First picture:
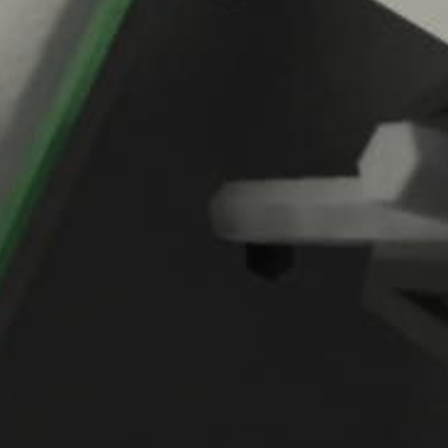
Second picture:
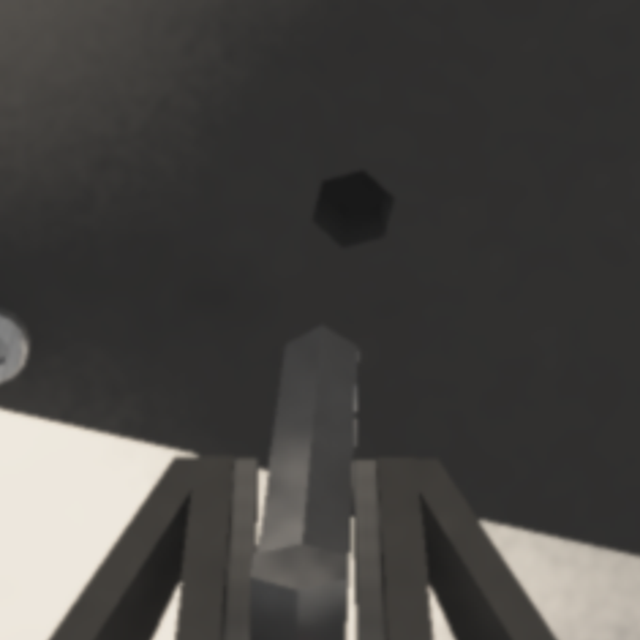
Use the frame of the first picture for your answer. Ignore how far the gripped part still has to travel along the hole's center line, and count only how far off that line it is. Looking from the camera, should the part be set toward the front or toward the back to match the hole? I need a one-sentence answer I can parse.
It should be set toward the back.

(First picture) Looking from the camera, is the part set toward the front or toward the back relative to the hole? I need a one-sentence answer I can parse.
It is set toward the front.

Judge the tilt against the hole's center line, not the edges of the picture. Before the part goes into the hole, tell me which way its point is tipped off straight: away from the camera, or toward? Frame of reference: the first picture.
Toward

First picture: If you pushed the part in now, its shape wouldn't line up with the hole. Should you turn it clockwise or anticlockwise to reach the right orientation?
Turn it clockwise.

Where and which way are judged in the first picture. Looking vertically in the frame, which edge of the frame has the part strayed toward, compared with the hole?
The top edge
